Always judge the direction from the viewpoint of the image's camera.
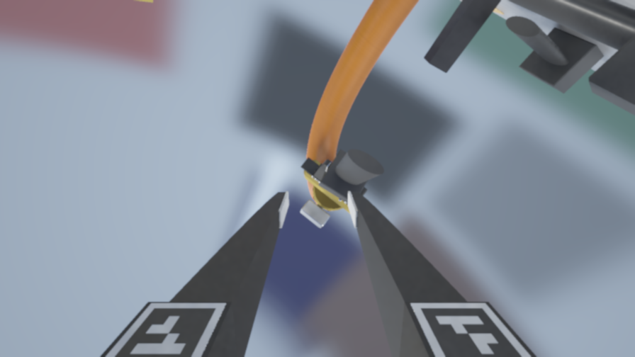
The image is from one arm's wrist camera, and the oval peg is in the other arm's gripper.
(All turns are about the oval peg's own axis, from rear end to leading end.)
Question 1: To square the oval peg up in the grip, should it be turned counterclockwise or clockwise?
Clockwise
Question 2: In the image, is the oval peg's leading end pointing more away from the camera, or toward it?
Toward
